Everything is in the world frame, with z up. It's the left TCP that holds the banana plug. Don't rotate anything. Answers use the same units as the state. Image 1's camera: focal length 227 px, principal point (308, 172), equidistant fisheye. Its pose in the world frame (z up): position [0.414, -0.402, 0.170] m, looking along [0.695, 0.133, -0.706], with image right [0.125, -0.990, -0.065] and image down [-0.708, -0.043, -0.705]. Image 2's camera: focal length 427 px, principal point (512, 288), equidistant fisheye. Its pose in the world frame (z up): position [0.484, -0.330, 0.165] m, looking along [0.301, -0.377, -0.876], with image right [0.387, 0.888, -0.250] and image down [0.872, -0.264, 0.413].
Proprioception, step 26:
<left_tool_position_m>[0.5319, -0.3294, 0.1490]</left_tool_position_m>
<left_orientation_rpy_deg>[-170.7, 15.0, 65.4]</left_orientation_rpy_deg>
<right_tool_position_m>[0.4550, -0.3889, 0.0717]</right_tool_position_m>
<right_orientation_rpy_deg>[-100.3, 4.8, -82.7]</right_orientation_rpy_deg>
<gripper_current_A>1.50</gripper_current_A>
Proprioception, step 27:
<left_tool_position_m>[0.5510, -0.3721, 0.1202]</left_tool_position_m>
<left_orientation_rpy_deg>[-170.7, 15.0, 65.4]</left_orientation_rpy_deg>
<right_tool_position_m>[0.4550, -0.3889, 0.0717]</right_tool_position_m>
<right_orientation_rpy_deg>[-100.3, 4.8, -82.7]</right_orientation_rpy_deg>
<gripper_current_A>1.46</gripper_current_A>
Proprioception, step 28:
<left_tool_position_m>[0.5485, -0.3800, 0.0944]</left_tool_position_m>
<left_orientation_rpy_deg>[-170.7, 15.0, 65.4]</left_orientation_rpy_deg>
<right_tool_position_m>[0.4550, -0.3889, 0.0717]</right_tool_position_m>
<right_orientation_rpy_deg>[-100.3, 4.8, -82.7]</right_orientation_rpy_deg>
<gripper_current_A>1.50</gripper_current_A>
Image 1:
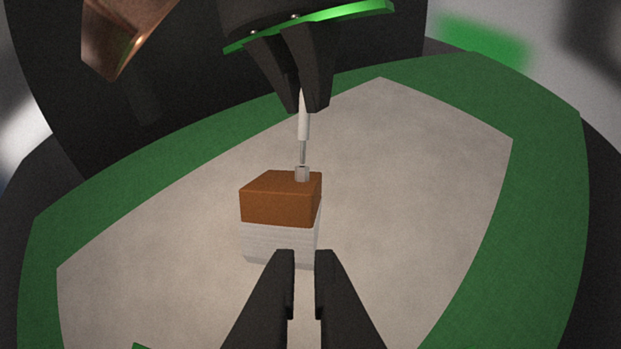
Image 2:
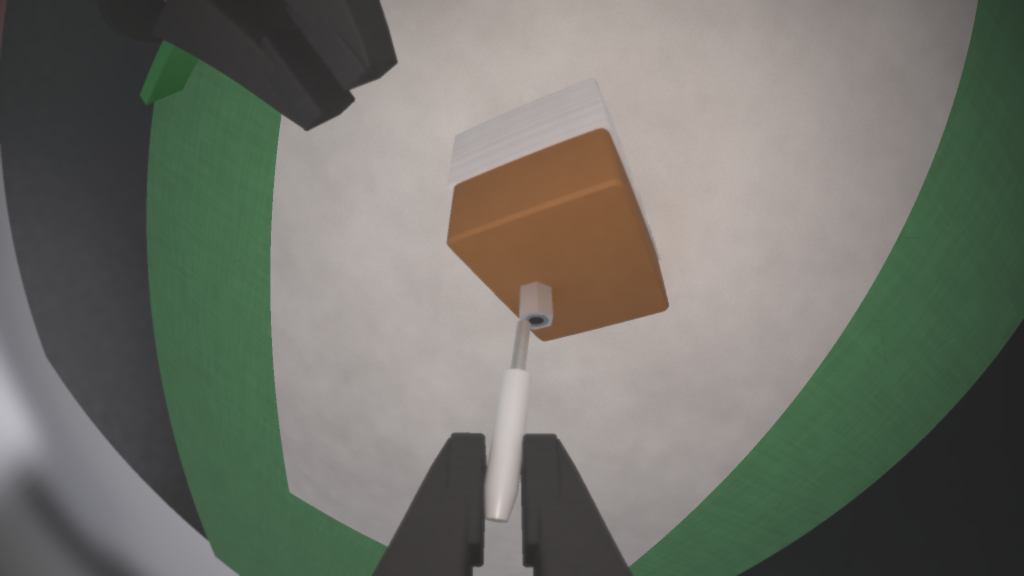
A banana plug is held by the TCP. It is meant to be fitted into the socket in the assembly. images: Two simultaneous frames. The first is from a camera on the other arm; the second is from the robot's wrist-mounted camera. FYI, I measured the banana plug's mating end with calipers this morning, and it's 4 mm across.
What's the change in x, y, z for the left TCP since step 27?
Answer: [-0.0025, -0.0079, -0.0258]

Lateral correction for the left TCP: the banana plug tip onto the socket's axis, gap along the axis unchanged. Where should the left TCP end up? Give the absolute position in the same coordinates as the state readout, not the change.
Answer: [0.5534, -0.3788, 0.0912]
